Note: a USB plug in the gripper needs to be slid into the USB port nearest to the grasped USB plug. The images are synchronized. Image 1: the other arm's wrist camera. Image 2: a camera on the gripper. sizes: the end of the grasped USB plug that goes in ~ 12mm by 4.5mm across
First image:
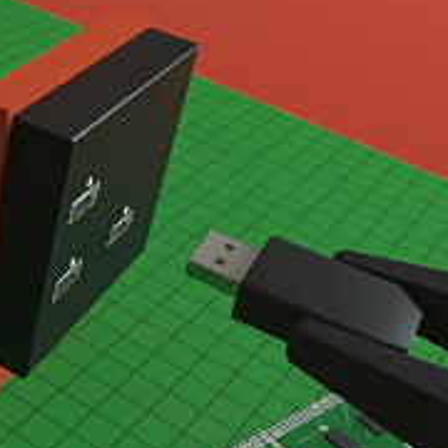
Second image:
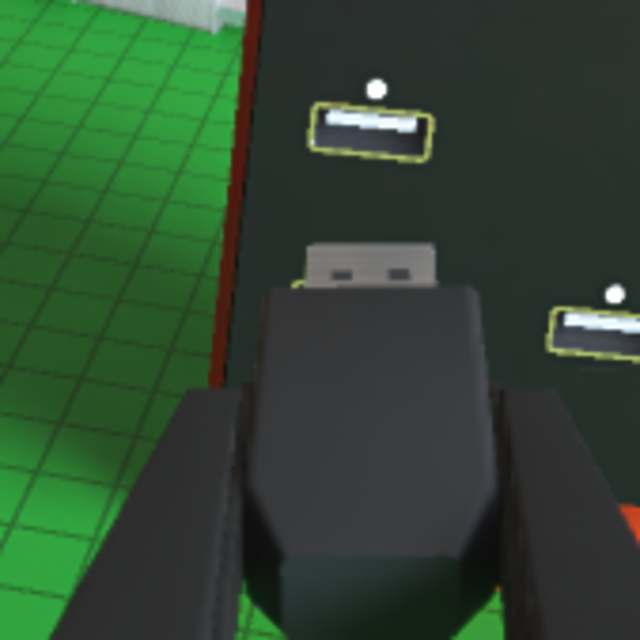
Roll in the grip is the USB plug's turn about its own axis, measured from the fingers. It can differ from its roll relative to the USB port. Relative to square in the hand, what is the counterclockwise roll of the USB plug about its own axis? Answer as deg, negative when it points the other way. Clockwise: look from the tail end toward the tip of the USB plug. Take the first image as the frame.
1
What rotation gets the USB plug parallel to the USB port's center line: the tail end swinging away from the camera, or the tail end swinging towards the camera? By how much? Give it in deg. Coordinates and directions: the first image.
0°
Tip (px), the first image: (197, 251)
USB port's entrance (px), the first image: (84, 202)
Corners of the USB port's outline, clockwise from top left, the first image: (73, 204), (98, 182), (94, 200), (69, 222)
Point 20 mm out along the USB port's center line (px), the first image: (166, 237)
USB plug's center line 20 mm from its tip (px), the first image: (287, 290)
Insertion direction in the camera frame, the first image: [-0.85, -0.39, 0.36]
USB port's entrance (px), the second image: (370, 132)
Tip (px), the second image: (370, 264)
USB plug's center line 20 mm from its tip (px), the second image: (370, 390)
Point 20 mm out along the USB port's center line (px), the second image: (370, 224)
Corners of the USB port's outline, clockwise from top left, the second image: (317, 106), (429, 117), (424, 157), (312, 146)
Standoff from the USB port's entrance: 27.2 mm
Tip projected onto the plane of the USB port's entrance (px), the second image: (370, 133)
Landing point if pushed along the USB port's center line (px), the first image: (84, 202)
